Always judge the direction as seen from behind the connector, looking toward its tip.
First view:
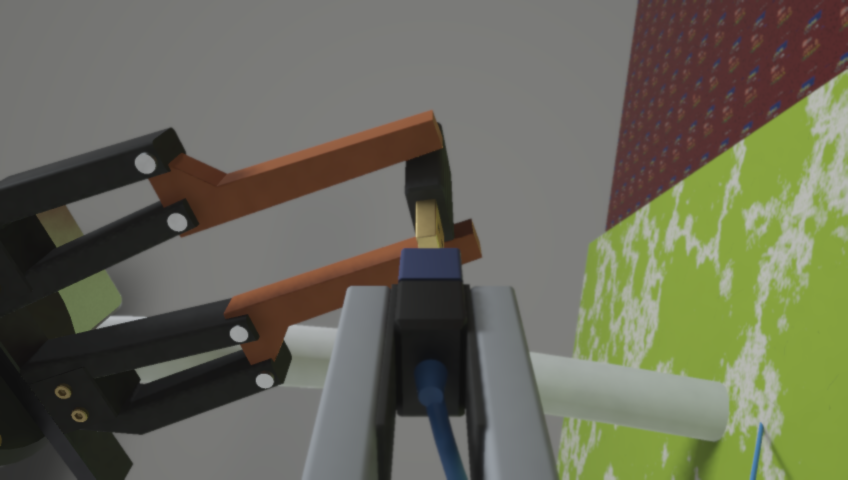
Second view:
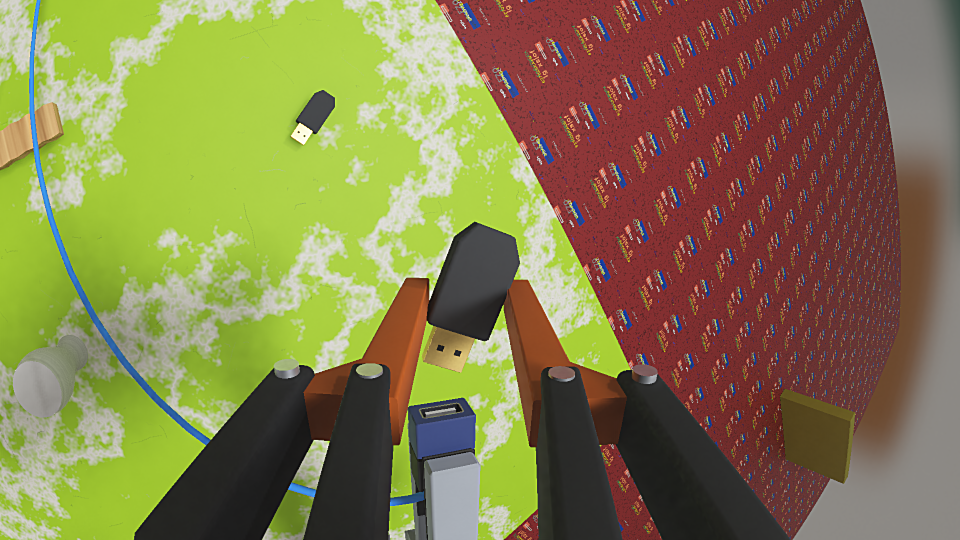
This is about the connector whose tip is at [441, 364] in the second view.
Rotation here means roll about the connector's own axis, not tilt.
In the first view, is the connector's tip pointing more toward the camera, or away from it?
toward

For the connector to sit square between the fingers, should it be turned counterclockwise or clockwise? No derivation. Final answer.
clockwise
